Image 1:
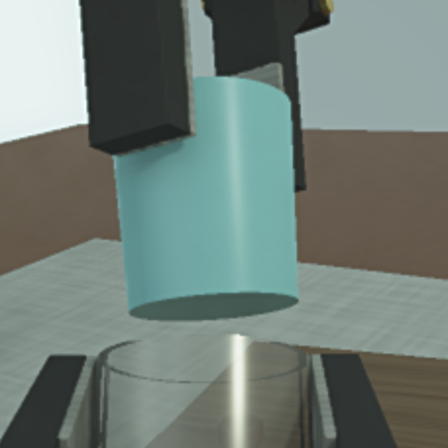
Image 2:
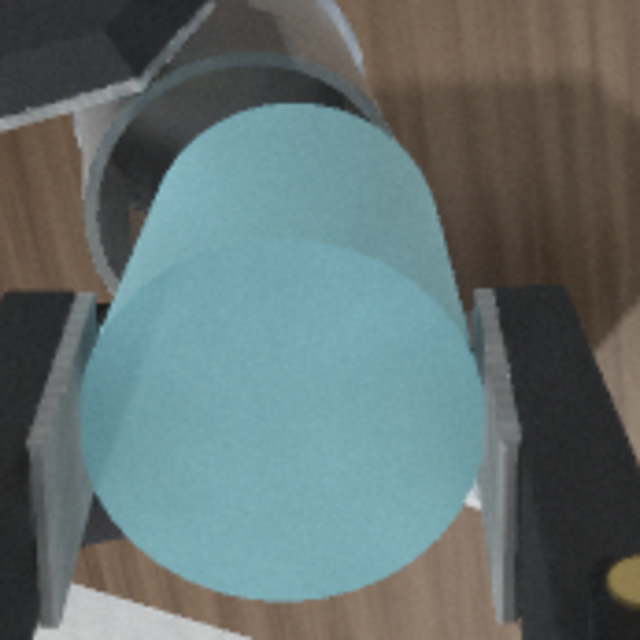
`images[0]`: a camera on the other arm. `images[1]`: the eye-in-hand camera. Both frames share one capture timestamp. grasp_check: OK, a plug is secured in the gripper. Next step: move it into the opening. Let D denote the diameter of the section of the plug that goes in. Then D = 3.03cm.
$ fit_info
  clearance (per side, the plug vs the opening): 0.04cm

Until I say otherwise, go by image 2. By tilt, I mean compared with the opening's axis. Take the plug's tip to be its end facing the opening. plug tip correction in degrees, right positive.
-9

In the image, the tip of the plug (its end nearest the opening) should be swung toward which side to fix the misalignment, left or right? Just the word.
left
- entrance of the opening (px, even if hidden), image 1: [204, 361]
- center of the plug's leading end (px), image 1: [214, 307]
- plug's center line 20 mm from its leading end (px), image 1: [206, 193]
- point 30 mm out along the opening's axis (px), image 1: [206, 189]
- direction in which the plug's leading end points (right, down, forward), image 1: [0.08, 0.97, -0.25]
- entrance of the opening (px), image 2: [248, 207]
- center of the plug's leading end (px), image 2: [294, 239]
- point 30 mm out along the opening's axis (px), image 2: [282, 342]
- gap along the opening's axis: 10 mm
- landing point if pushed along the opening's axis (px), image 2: [282, 200]
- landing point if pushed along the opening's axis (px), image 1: [213, 366]
